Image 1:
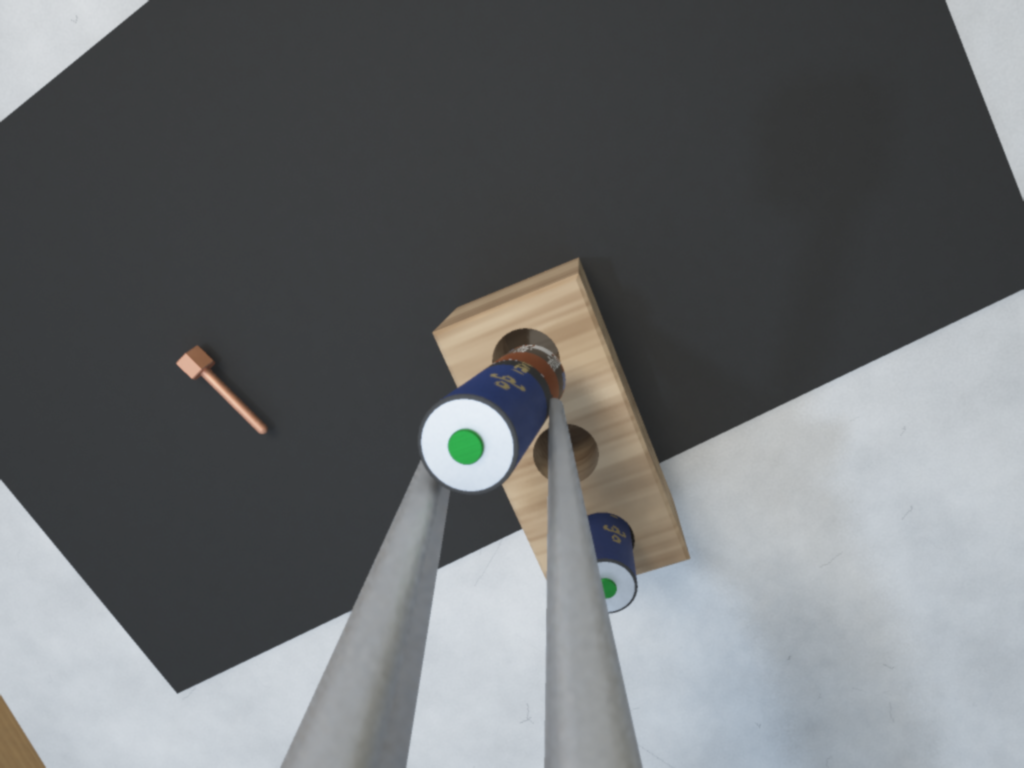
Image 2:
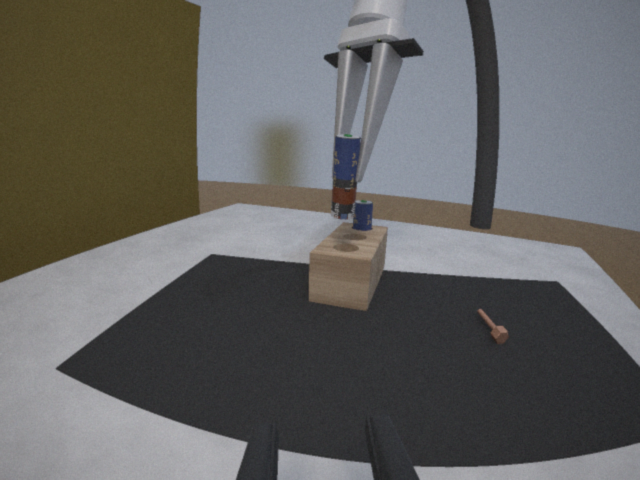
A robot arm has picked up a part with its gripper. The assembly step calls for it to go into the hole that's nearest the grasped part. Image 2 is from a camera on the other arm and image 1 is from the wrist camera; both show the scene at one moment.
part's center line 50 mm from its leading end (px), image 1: (491, 420)
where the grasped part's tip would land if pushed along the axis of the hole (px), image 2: (341, 247)
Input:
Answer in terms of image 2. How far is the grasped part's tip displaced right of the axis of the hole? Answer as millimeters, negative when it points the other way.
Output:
-4.6
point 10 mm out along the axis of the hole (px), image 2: (346, 237)
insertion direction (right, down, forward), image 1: [0.10, -0.29, 0.95]
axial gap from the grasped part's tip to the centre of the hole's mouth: 29.5 mm
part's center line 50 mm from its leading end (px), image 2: (346, 159)
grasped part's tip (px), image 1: (531, 379)
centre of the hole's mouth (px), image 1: (526, 361)
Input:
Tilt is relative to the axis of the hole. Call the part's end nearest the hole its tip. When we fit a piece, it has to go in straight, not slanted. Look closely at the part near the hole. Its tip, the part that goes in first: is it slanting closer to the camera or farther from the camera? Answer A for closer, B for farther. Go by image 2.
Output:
B
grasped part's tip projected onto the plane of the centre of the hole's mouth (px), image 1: (537, 354)
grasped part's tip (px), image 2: (342, 215)
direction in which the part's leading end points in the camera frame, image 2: [-0.04, 0.91, 0.42]
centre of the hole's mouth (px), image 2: (346, 247)
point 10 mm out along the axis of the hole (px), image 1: (523, 369)
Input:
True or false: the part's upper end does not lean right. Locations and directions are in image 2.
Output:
false
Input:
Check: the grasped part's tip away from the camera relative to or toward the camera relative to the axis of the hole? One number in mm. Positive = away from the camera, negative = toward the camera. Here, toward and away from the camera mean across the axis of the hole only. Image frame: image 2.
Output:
0.3
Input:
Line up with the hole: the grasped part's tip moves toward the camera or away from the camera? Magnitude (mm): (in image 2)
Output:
toward, 0.3 mm
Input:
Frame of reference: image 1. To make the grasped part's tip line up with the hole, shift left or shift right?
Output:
left
